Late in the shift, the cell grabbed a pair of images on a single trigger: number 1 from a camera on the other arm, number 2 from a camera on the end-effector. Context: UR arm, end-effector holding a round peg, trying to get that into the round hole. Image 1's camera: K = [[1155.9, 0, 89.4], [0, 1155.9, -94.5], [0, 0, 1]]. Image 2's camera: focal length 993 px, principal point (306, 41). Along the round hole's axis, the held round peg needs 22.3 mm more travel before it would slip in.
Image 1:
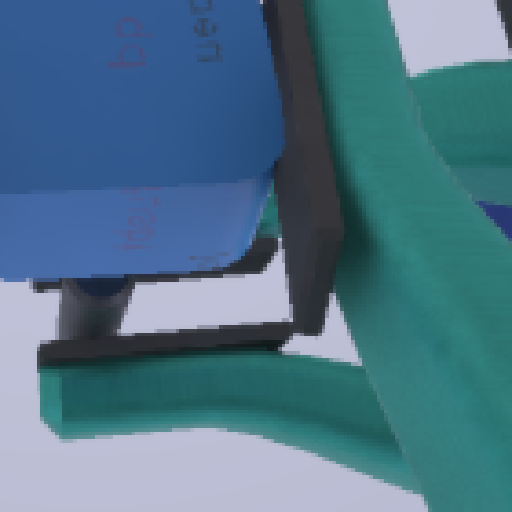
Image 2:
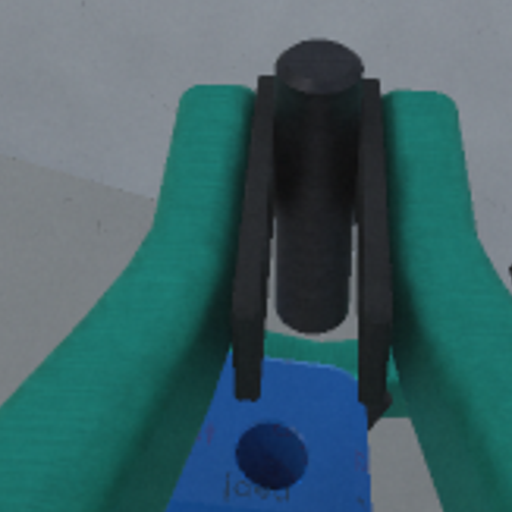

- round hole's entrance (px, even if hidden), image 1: (131, 151)
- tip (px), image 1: (101, 267)
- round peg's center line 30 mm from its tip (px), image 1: (86, 331)
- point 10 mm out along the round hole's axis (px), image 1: (123, 207)
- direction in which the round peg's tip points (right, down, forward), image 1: [0.05, -0.52, -0.85]
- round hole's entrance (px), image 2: (272, 453)
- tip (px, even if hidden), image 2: (312, 309)
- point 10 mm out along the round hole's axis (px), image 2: (289, 398)
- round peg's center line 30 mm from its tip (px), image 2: (319, 63)
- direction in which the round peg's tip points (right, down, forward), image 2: [-0.02, 0.83, 0.56]
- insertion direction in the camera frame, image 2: [-0.19, 0.81, 0.55]
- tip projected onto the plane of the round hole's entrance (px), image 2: (273, 442)
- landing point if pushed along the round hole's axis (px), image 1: (114, 152)

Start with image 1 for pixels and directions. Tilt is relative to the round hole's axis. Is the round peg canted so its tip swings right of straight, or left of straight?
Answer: Right

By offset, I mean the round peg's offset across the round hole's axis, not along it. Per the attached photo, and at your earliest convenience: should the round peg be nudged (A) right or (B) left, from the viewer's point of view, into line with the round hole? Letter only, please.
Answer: A

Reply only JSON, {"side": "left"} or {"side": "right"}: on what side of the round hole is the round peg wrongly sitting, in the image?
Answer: {"side": "left"}

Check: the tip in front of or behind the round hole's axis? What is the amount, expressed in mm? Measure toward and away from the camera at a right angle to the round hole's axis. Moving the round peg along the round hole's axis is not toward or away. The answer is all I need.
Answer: in front, 0.3 mm

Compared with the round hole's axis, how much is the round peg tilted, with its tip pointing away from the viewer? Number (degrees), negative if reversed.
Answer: -10
